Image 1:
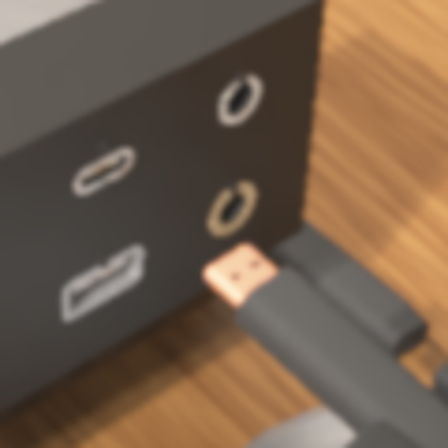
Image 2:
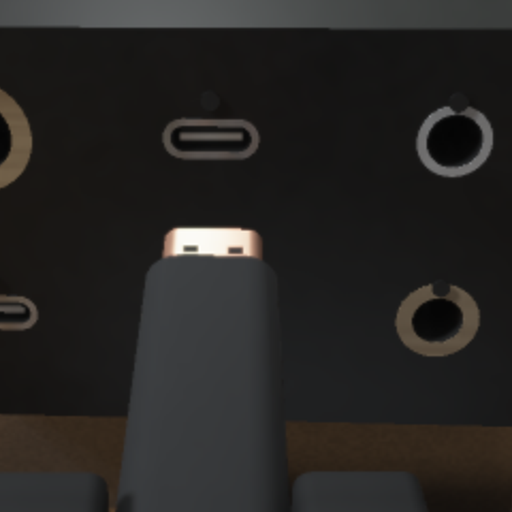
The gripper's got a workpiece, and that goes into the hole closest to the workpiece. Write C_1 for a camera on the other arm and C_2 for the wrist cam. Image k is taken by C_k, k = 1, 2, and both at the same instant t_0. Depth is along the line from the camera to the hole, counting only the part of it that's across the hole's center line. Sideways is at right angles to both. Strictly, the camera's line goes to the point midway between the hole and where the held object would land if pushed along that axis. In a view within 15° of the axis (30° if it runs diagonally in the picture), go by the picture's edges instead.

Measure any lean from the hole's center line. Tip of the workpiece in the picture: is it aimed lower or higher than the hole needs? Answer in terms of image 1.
higher

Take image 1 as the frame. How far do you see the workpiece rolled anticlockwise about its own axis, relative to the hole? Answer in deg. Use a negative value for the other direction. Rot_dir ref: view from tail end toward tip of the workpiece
-1

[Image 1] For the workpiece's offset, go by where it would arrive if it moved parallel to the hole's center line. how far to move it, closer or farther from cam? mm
closer, 2 mm

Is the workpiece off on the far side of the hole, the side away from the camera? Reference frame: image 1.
Yes

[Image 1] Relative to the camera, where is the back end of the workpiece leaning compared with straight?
Away from the camera
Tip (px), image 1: (226, 261)
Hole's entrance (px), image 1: (104, 171)
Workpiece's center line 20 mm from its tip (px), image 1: (333, 357)
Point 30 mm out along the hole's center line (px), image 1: (251, 288)
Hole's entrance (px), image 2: (210, 138)
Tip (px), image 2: (213, 240)
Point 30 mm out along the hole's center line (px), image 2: (186, 261)
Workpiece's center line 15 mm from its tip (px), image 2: (209, 351)
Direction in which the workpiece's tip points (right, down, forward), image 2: [0.01, -0.57, 0.82]
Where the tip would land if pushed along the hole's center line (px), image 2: (227, 149)
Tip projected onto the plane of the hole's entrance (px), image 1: (113, 172)

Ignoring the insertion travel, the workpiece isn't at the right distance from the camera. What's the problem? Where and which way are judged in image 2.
It's too far from the camera.

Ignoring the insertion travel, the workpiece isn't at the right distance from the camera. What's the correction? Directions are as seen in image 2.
Bring it closer to the camera.
